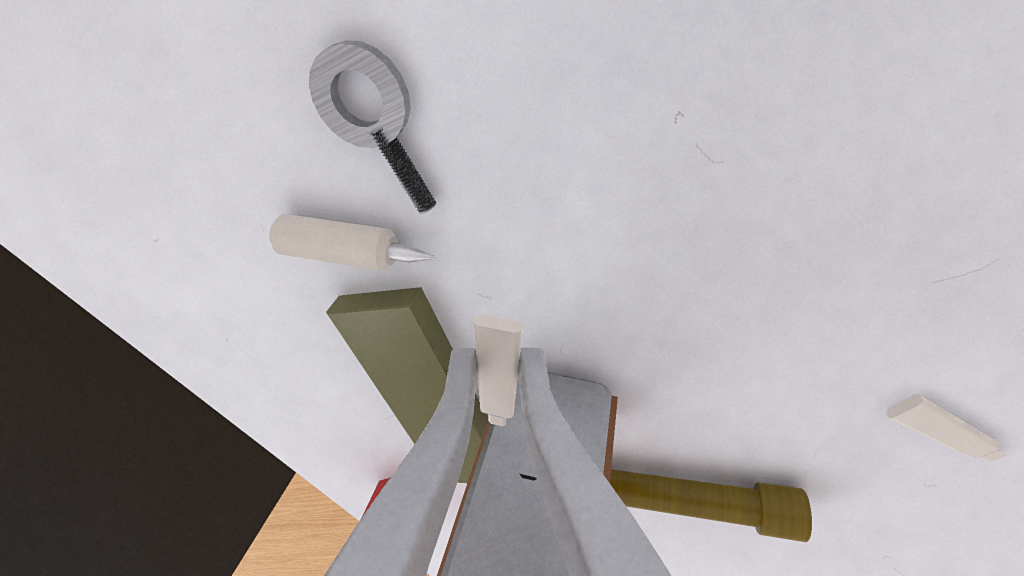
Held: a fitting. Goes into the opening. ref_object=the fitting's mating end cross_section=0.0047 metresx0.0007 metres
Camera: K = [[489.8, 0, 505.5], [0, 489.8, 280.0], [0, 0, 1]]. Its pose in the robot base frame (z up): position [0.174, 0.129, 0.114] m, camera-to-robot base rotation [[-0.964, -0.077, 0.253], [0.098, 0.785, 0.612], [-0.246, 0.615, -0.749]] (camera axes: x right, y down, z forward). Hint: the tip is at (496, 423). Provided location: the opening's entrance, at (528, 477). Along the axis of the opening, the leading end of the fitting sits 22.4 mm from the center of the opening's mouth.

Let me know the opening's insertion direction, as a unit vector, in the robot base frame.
[0.10, 0.99, 0.00]
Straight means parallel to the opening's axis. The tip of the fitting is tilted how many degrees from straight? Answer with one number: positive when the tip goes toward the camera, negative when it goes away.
+3°
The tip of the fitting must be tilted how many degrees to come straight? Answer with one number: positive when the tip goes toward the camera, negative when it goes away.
-3°
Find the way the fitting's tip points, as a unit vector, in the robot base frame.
[0.11, 0.99, 0.05]
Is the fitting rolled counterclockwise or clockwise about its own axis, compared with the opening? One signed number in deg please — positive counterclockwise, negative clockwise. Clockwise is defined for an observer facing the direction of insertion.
-1
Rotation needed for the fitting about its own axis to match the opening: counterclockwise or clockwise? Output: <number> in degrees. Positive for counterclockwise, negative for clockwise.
1
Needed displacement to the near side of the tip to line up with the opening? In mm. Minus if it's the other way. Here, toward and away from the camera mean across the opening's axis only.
2
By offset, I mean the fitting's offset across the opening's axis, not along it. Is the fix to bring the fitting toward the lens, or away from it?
Toward the lens, 2 mm.
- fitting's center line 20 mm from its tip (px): (497, 369)
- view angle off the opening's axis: 29 deg
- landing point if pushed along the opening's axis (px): (497, 470)
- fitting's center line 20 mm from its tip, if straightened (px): (496, 372)
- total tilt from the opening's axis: 3 deg
